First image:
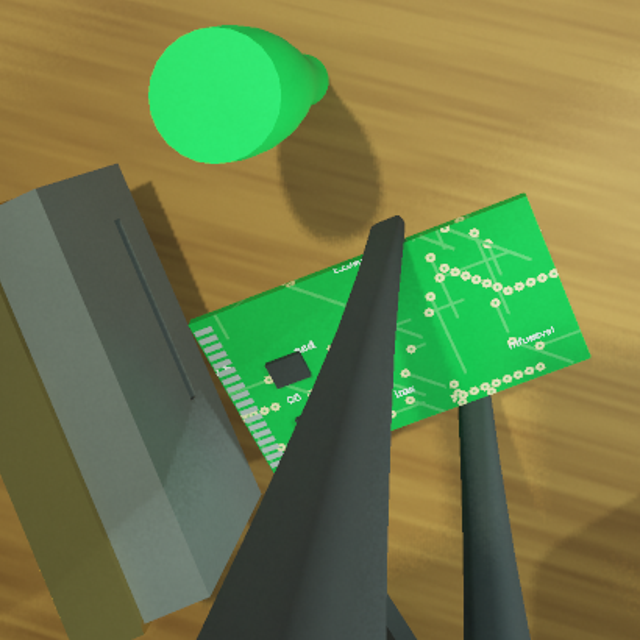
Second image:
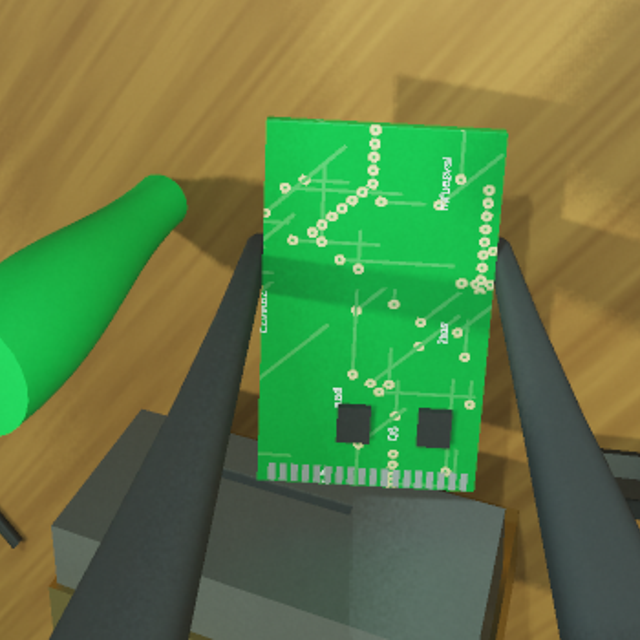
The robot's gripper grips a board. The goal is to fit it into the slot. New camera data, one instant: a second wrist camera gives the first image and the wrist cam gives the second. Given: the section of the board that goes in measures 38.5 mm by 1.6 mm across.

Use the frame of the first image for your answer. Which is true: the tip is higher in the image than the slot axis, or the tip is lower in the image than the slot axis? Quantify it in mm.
22.2 mm lower
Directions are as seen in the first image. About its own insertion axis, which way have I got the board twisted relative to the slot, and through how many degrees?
Counterclockwise, through 17 degrees.
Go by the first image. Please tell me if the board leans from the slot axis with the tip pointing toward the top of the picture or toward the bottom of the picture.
up
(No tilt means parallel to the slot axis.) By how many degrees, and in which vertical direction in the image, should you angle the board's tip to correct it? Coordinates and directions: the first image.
3° down
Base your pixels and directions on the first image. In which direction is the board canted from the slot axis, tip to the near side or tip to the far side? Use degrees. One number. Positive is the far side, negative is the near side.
-1
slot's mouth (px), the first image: [155, 308]
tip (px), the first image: [232, 399]
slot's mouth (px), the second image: [254, 481]
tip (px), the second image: [365, 482]
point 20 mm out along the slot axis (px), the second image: [250, 391]
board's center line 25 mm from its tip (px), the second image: [372, 362]
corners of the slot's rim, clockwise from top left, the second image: [167, 451], [353, 505], [349, 515], [161, 459]
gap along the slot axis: 7.8 mm
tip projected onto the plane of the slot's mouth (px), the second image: [365, 518]
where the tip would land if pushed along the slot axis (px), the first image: [198, 414]
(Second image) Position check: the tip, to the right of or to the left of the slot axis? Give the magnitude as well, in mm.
20.3 mm right
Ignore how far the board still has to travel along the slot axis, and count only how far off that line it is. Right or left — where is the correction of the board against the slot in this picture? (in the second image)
Left
